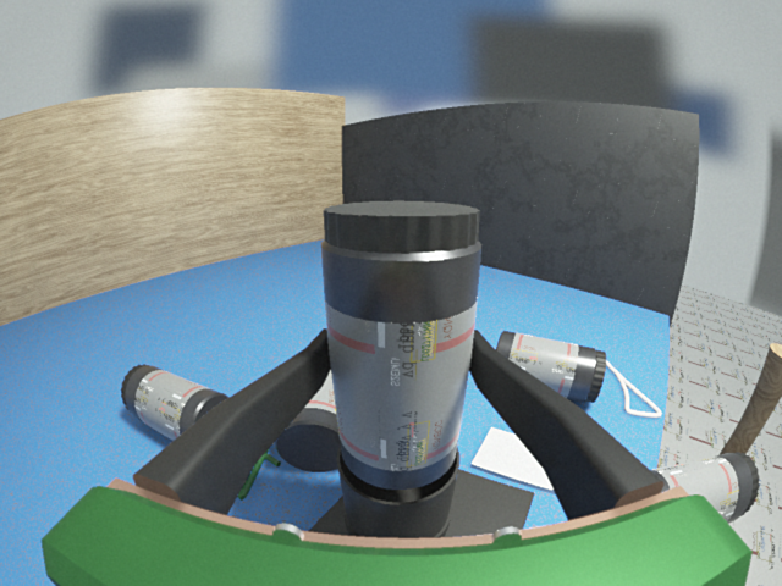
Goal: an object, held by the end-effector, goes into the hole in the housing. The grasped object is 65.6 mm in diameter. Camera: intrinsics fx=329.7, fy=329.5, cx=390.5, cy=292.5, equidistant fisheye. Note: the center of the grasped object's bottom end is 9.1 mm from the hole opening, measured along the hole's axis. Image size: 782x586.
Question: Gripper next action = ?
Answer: It's lined up and straight, so guide it straight in.
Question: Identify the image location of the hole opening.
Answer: [398, 454]
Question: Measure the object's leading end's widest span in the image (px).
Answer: 107
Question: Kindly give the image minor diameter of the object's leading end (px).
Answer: 76
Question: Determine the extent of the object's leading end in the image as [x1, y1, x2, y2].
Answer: [345, 412, 452, 488]
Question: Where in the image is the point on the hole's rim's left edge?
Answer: [340, 452]
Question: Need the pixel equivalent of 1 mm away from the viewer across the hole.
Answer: 1.2
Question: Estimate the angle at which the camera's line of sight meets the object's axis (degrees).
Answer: 43
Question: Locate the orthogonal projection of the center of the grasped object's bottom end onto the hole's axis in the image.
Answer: [398, 444]
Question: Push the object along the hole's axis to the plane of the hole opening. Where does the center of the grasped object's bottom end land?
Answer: [398, 456]
